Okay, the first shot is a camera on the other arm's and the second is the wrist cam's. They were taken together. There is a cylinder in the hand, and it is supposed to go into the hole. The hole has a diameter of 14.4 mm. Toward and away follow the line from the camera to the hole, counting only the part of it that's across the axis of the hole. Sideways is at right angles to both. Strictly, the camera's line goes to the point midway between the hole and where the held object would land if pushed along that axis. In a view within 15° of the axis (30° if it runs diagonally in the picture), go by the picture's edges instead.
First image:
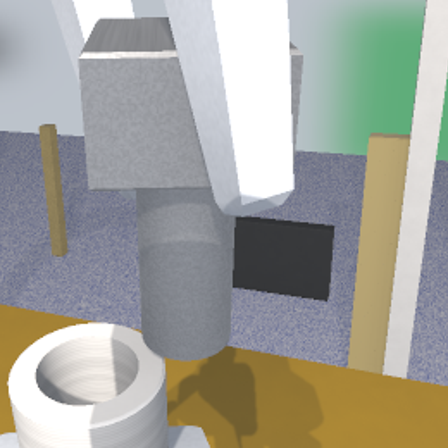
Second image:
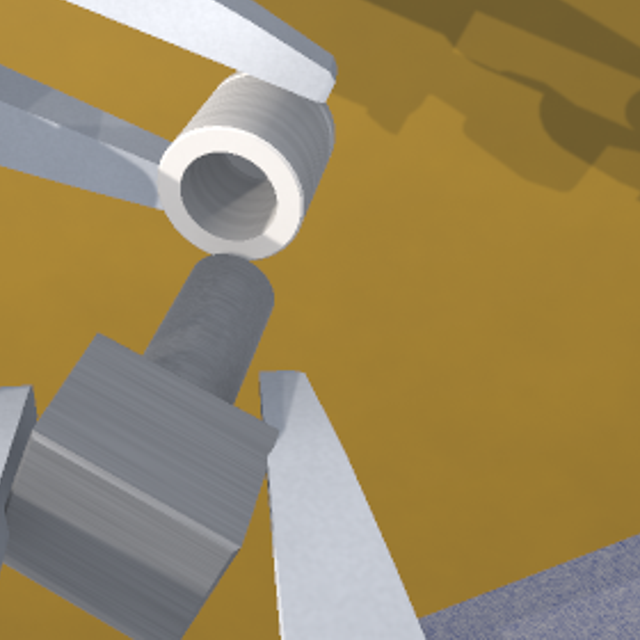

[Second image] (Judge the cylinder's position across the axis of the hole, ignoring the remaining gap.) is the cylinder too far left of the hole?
no

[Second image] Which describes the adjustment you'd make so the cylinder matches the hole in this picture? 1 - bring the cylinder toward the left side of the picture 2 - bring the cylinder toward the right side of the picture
1

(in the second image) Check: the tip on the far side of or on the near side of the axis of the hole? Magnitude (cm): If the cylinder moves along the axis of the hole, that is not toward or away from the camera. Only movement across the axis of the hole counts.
1.38 cm to the far side

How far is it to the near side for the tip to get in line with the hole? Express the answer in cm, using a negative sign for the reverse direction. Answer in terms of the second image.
1.38
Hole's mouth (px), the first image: x=87, y=368
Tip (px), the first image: x=186, y=331
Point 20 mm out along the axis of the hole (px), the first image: x=73, y=243
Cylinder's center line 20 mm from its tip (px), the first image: x=185, y=210
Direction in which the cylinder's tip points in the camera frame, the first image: [0.01, 0.89, 0.46]
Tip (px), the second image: x=231, y=291
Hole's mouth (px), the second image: x=227, y=197
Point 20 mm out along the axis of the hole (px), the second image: x=176, y=282
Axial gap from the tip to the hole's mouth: 0.10 cm
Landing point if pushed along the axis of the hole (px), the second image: x=233, y=287
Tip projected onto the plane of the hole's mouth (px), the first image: x=186, y=336
